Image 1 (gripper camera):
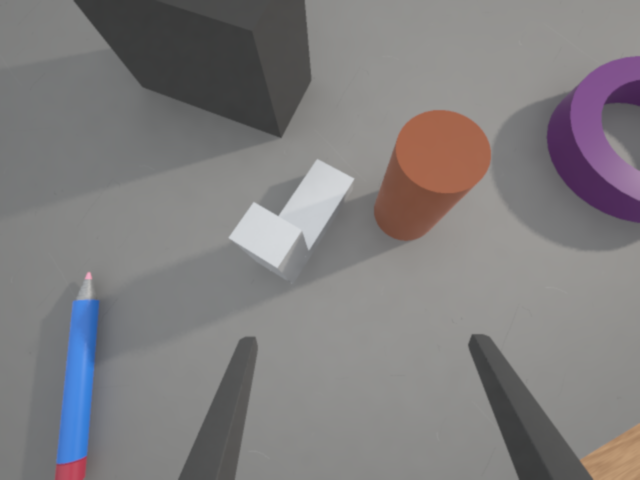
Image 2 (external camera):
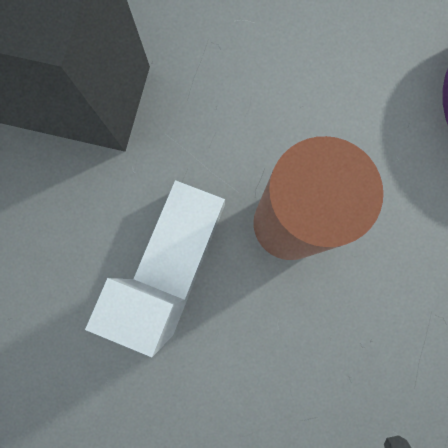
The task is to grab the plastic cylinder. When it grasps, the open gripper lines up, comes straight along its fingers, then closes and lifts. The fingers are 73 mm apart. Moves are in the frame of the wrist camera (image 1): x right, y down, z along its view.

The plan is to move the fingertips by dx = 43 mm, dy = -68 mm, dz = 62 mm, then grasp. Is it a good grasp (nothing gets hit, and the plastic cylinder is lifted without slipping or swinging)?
Yes.

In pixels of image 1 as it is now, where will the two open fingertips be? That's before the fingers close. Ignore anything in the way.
[358, 181] and [494, 177]

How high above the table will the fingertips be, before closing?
52 mm

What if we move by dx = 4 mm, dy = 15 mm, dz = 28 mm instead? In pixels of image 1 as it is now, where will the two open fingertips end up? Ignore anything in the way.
[279, 355] and [448, 353]

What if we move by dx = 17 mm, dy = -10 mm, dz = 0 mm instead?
[306, 312] and [520, 309]

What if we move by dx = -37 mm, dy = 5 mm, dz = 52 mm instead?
[204, 319] and [347, 317]

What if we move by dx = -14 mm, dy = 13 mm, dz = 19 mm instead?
[230, 358] and [411, 356]
